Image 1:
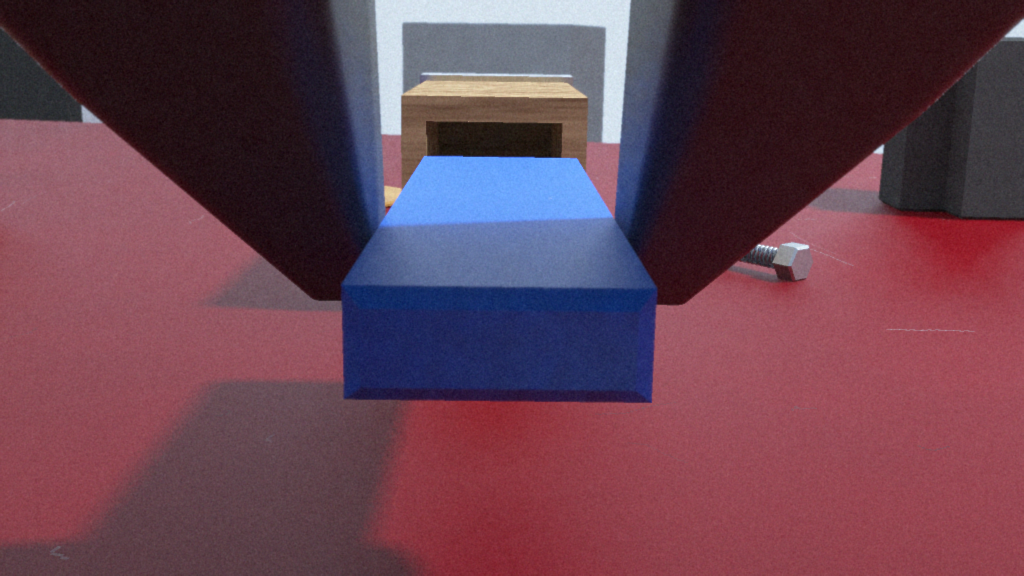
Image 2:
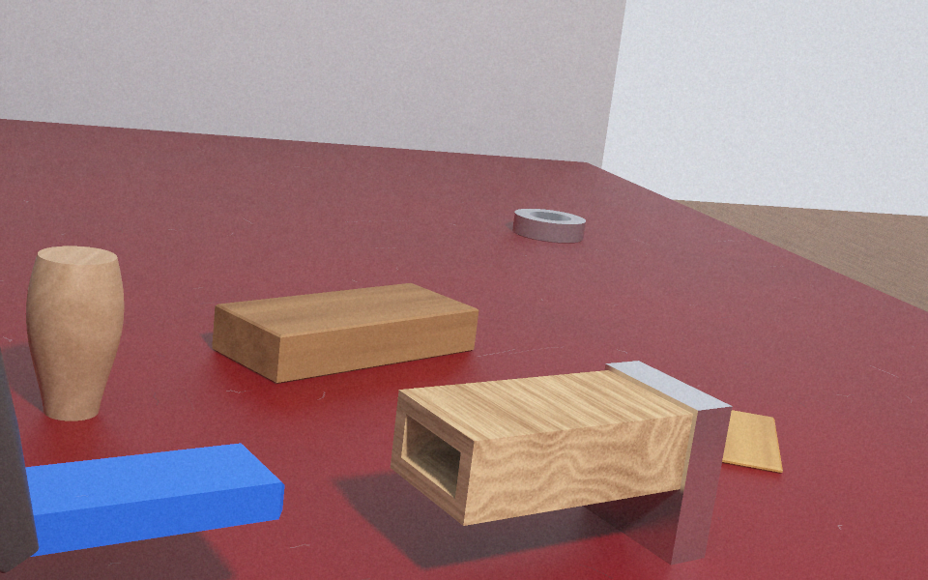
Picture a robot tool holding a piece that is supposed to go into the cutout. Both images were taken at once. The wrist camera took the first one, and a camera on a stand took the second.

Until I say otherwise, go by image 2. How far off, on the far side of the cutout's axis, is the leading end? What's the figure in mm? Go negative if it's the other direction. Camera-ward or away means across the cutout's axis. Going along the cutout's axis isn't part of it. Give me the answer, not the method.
-1
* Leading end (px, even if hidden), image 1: (500, 185)
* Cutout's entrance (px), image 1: (493, 153)
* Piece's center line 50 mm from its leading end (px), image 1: (499, 278)
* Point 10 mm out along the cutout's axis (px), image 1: (493, 161)
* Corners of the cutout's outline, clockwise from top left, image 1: (426, 121), (562, 123), (560, 185), (426, 183)
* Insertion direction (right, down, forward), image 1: [-0.01, -0.23, 0.97]
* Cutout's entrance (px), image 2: (429, 455)
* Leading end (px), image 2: (265, 479)
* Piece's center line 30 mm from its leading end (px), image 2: (91, 502)
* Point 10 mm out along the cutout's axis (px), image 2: (383, 461)
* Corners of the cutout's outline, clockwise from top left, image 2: (406, 413), (460, 452), (455, 499), (401, 457)
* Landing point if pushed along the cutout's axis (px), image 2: (432, 457)
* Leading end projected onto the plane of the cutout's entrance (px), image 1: (500, 153)
